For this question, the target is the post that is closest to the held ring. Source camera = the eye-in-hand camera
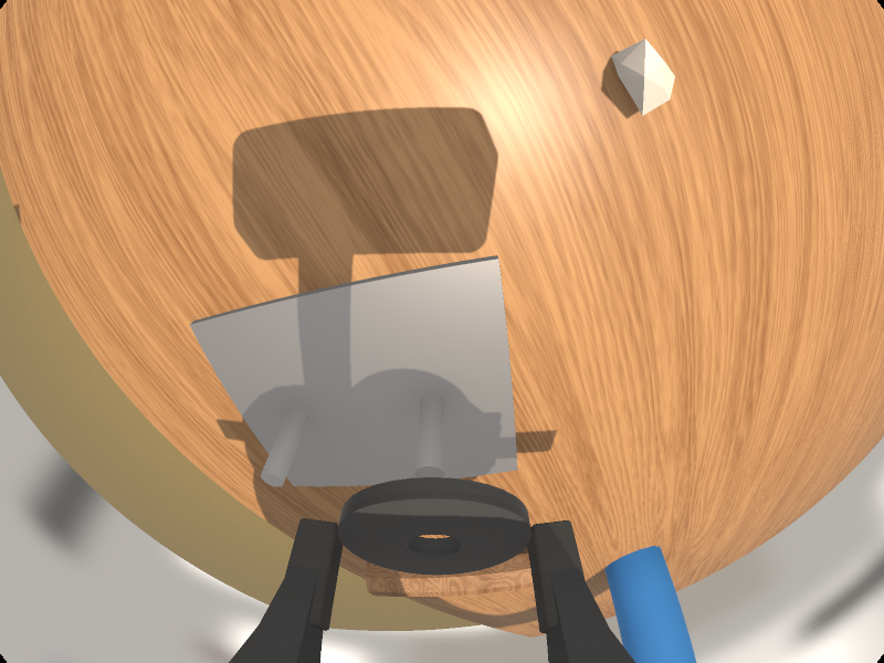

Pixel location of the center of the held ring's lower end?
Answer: x=434, y=527

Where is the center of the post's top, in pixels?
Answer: x=429, y=474

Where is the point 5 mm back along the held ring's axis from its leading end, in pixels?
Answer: x=434, y=546

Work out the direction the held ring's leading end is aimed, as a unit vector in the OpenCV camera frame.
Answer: [0.00, -0.51, 0.86]

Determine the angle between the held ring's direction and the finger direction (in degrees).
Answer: 0.3

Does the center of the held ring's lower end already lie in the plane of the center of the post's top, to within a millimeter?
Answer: no

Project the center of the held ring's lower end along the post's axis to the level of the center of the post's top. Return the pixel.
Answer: x=435, y=471

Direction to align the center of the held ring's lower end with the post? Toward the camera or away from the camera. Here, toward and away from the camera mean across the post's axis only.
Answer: away

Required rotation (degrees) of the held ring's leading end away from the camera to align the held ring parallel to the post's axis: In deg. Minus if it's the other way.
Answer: 0.0

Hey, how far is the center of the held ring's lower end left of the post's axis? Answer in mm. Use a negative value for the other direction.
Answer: -1.6
